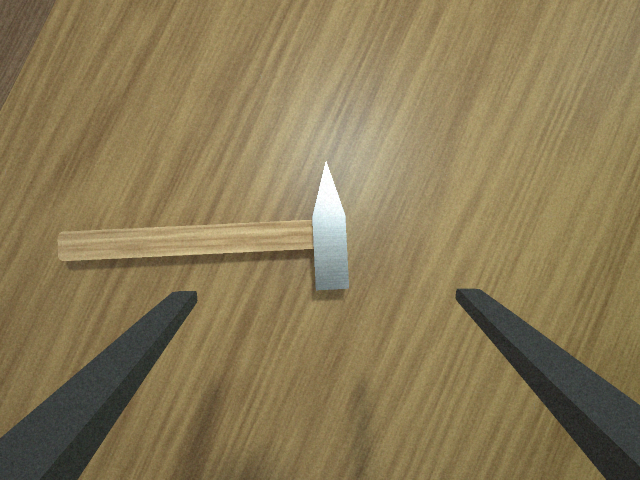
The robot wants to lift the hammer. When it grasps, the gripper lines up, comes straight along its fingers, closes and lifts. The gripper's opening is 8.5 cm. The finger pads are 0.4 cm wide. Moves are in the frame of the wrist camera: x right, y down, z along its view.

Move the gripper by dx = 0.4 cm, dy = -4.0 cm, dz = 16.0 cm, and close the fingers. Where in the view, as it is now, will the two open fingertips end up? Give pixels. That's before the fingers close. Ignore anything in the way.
(277, 213) and (379, 213)

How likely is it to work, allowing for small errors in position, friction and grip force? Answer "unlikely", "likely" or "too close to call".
likely
